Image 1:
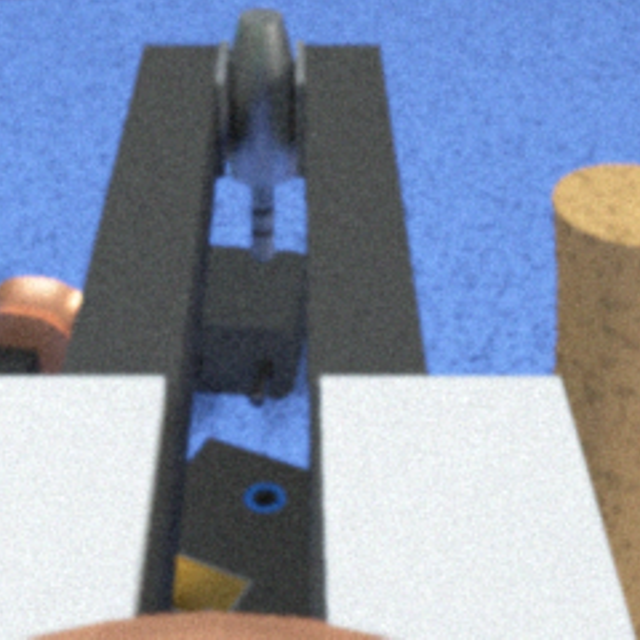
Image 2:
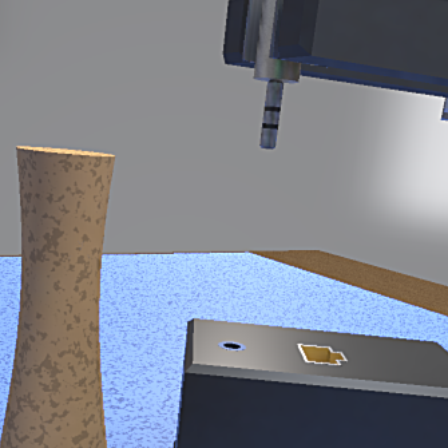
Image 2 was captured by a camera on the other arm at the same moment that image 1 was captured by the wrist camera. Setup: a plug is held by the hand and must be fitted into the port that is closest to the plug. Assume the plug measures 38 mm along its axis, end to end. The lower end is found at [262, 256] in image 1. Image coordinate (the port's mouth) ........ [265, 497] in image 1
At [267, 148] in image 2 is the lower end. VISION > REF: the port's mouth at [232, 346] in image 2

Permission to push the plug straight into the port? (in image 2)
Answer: Not yet. Move the plug 2 mm left and 1 mm to the near side. Then guide it straight in.
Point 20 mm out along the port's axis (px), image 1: [264, 390]
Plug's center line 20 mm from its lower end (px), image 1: [261, 133]
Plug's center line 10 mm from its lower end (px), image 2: [273, 100]
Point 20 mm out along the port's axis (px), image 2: [242, 262]
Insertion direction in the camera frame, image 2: [-0.09, 0.95, 0.29]
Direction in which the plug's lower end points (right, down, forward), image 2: [-0.09, 0.95, 0.29]
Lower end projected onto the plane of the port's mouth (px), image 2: [242, 345]
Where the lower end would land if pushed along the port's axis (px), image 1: [264, 510]

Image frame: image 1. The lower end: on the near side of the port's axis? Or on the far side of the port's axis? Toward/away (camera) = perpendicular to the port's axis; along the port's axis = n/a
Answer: Near side

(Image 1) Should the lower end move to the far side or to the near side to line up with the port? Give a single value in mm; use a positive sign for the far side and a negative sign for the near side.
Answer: 3
